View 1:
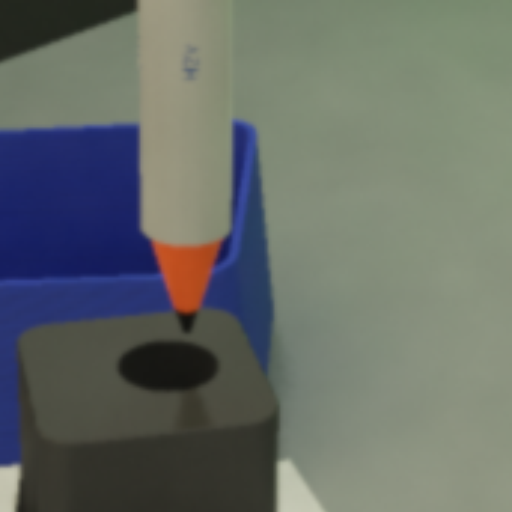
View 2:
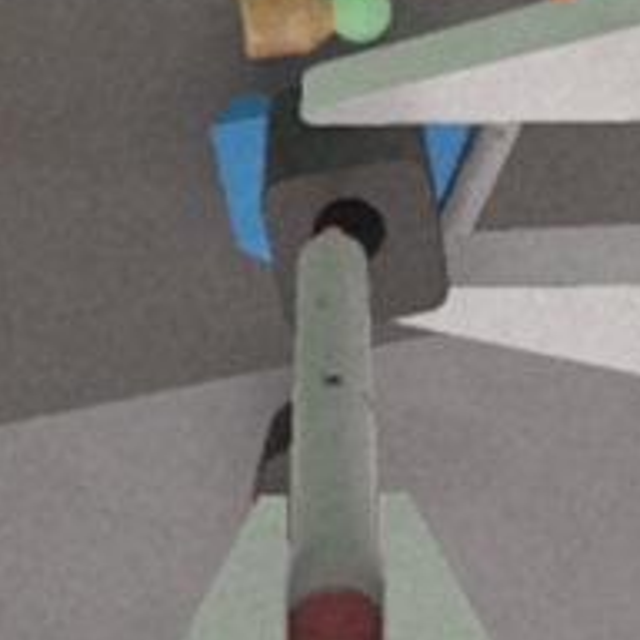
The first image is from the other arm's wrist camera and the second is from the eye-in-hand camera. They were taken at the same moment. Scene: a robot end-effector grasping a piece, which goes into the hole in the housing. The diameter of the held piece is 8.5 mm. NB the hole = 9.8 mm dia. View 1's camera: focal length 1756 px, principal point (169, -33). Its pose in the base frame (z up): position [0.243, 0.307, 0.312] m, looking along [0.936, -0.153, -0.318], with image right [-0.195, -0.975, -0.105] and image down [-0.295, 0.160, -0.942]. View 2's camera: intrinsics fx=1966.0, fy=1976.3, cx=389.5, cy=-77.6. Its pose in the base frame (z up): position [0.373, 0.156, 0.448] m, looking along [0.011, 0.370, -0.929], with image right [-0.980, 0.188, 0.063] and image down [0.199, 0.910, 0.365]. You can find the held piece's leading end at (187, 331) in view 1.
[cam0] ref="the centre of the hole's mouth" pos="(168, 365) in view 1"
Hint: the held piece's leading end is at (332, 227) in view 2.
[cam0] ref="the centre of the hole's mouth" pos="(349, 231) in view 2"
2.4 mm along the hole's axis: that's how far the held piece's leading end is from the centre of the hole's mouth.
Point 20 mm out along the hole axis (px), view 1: (166, 173)
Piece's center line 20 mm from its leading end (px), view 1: (185, 139)
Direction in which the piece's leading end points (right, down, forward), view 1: [0.01, 0.96, 0.29]
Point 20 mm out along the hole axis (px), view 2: (351, 301)
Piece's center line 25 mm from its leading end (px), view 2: (332, 317)
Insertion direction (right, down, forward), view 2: [-0.03, -0.27, 0.96]
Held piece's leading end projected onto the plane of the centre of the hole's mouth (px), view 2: (332, 219)
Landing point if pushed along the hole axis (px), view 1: (187, 353)
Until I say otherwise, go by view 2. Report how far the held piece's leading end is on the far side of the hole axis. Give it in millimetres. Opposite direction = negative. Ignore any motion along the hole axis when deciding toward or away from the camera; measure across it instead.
-1.9
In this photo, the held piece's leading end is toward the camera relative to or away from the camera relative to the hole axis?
Toward
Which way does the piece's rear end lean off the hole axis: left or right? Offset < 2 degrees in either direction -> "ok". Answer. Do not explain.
ok
